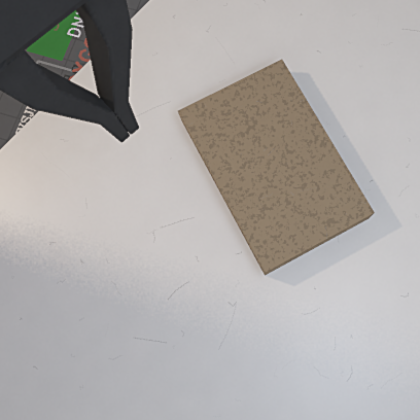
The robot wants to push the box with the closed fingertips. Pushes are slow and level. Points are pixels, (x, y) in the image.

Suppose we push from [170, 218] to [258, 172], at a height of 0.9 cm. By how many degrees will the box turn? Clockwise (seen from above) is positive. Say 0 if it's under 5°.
0
